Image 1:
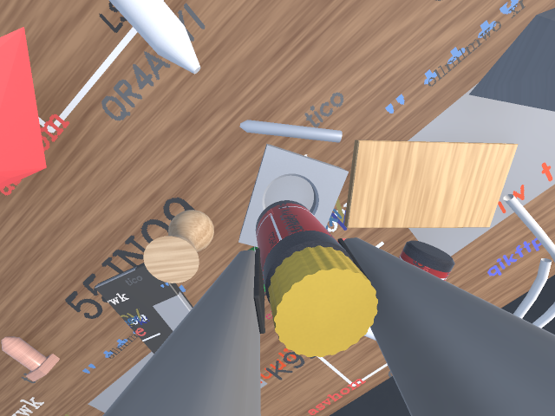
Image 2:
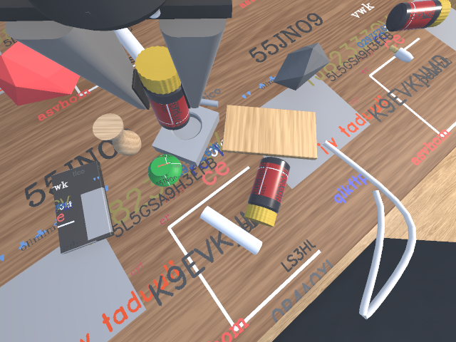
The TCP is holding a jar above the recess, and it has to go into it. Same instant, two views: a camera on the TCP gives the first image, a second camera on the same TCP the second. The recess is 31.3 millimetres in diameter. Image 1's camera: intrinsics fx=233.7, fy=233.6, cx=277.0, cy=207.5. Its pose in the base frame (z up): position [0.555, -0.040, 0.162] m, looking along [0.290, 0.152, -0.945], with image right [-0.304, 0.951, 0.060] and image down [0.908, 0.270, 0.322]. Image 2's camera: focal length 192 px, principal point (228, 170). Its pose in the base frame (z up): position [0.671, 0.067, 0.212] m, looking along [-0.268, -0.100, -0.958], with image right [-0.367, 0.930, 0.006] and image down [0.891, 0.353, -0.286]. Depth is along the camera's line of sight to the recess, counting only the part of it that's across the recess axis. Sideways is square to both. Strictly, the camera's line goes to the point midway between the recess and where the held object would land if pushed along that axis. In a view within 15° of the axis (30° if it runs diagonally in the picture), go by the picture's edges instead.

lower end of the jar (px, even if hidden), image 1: (284, 227)
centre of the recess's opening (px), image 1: (290, 202)
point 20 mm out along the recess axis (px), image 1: (295, 213)
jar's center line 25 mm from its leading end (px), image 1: (295, 250)
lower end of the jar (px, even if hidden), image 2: (173, 117)
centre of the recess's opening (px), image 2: (186, 125)
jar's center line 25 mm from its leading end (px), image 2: (168, 99)
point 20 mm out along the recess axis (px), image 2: (181, 114)
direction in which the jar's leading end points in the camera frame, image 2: [-0.10, 0.30, 0.95]
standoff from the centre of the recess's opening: 24 mm
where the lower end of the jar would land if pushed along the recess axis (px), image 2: (180, 129)
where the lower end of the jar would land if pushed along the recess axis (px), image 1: (281, 211)
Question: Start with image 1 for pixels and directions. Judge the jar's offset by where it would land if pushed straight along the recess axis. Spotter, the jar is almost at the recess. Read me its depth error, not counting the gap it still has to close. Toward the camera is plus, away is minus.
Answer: -4 mm
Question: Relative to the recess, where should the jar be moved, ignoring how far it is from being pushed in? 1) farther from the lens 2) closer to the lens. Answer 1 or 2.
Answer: 2
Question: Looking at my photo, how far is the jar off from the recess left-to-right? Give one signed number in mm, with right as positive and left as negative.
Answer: -7 mm
